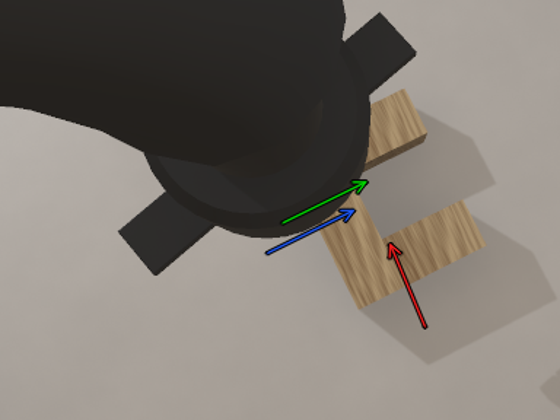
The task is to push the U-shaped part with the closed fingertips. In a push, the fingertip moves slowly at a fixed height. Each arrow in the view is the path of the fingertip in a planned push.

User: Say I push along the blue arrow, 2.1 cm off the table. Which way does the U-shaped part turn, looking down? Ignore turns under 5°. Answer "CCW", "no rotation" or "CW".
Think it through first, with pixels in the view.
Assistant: The push goes from (267, 253) to (353, 210).
In the view, it goes mostly right.
The center of mass is at (372, 204).
The push's line passes through the center of mass.
Pushing right, through the center of mass, slides it with almost no turn.
Answer: no rotation
